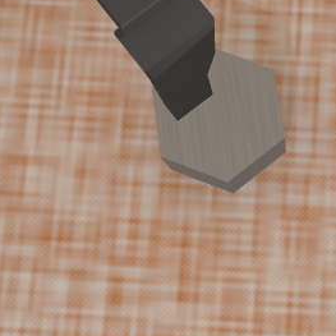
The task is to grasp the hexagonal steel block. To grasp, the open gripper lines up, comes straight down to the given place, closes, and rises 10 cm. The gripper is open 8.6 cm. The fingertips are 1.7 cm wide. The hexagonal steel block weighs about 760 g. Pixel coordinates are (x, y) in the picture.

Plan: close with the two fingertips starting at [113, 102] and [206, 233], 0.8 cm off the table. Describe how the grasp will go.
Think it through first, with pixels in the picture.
Way in: clear.
The fingers overlap it by 2.2 cm from their tips.
They meet a corner or a slope.
That's too steep for friction to hold.
Answer: It slips out as the fingers close.
